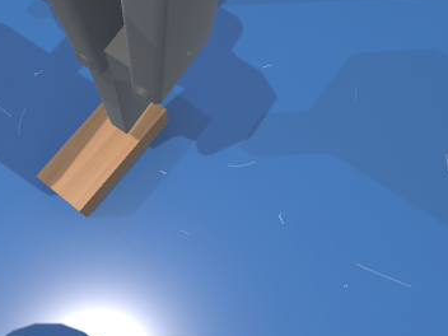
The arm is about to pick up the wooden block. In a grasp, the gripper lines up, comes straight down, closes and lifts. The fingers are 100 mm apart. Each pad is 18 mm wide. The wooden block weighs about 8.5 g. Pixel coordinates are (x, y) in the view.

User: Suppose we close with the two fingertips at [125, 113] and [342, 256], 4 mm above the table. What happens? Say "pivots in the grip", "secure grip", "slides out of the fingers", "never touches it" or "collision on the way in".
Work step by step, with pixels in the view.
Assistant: Way in: a finger hits the wooden block at [95, 112].
Answer: collision on the way in
